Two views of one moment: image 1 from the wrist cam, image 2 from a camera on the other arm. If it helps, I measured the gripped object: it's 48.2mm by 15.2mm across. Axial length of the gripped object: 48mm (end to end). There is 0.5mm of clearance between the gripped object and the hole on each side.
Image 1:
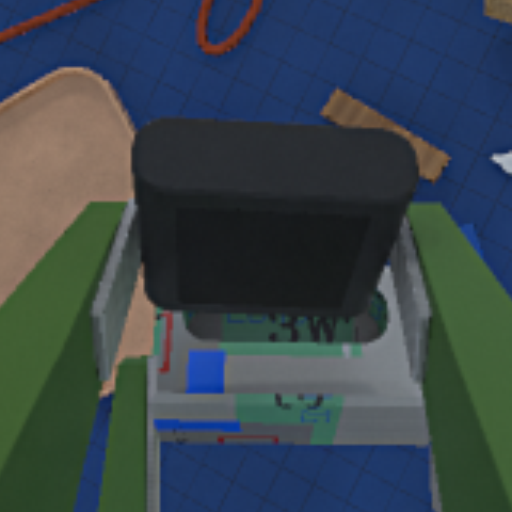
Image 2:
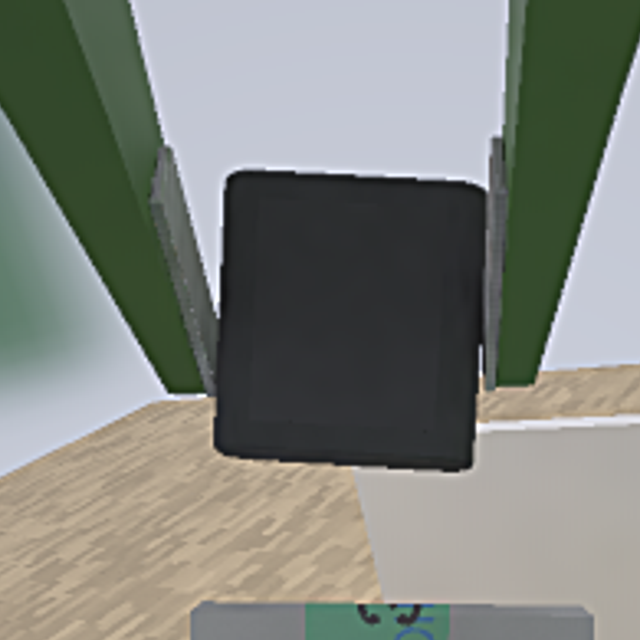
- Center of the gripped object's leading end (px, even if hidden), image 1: (259, 283)
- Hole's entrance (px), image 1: (286, 311)
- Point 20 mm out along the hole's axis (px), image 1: (289, 273)
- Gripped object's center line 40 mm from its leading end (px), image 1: (273, 182)
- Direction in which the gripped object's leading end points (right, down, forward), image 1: [-0.09, 0.49, 0.87]
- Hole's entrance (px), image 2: (379, 603)
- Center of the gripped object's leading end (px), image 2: (343, 460)
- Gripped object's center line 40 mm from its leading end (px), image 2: (356, 237)
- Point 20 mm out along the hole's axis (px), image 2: (380, 499)
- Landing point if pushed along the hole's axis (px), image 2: (343, 602)
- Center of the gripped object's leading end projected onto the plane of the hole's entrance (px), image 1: (258, 332)
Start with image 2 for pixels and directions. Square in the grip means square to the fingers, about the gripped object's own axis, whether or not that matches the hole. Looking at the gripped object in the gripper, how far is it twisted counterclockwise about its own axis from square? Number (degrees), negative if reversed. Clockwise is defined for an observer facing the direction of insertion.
0.0
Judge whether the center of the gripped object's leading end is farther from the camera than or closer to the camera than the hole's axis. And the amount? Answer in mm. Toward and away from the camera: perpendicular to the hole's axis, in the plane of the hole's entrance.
Closer, 5.0 mm
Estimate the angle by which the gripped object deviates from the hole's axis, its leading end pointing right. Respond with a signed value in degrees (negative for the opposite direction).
-3.0
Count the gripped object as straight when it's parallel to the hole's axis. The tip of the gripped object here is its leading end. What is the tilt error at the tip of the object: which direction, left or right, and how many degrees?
Left, 3.0°
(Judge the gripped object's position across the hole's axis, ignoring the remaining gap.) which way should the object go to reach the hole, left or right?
right
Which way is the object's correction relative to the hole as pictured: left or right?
Right
